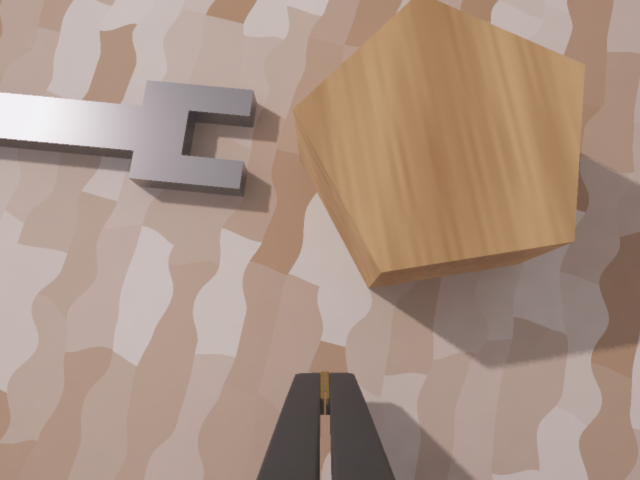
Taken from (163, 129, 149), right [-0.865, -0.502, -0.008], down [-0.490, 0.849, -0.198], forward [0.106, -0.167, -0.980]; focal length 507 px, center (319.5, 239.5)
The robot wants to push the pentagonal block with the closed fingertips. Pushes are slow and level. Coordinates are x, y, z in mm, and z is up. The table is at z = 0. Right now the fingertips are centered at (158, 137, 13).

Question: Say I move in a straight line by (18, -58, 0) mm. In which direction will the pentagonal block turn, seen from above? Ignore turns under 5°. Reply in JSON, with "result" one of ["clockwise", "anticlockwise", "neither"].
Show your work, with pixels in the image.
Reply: The push goes from (324, 379) to (372, 163).
In the image, it goes mostly up.
The center of mass is at (434, 157). Projected to the push's height, it's at (430, 163).
The push's line passes left of the center of mass.
Pushing up, left of the center of mass, turns it clockwise.
Answer: {"result": "clockwise"}
